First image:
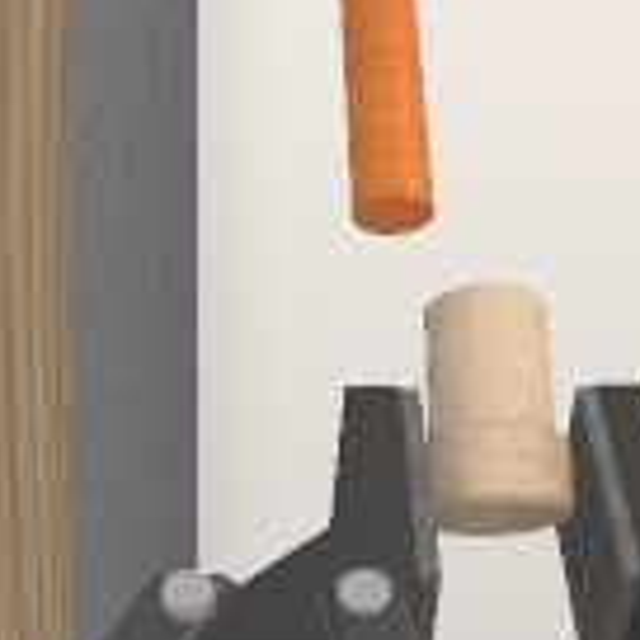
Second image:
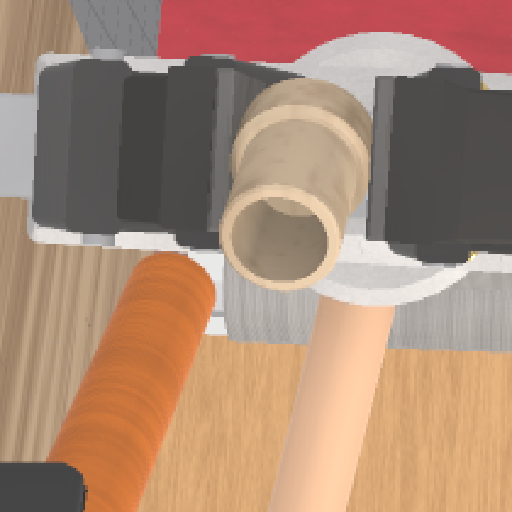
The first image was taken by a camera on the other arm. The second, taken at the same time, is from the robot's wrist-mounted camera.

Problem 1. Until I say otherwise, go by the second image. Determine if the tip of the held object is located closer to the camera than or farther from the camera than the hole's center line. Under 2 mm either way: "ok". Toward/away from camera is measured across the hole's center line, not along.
Farther
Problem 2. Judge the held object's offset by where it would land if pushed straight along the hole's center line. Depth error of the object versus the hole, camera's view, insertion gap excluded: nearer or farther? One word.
farther
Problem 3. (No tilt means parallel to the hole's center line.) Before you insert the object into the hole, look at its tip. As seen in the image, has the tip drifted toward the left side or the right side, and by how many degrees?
The right side, 2 degrees
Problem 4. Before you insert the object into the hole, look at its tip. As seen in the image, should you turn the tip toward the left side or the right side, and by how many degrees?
The left side, 2 degrees
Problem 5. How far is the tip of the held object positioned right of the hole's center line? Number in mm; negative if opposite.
-9.4
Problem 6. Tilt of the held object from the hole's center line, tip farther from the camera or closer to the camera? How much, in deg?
0°
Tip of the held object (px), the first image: (393, 216)
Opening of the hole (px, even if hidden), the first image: (484, 307)
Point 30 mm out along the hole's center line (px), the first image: (467, 83)
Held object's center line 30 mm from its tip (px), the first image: (378, 7)
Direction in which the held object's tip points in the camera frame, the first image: [0.03, 0.91, -0.41]
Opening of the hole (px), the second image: (279, 240)
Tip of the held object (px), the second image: (172, 291)
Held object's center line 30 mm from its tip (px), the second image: (103, 455)
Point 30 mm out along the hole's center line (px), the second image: (234, 394)
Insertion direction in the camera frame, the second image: [0.19, -0.55, 0.81]
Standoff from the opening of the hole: 11.3 mm
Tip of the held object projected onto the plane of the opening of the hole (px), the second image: (191, 237)
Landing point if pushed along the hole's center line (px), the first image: (396, 306)
